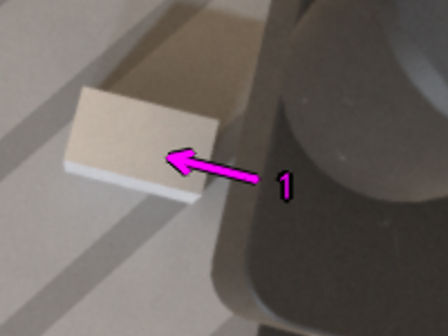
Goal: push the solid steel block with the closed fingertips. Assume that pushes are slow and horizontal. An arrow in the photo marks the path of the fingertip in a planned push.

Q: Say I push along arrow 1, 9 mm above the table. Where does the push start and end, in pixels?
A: From [255, 179] to [171, 157]

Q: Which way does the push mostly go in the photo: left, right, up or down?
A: left

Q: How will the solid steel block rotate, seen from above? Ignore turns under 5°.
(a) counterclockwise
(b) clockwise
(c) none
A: c
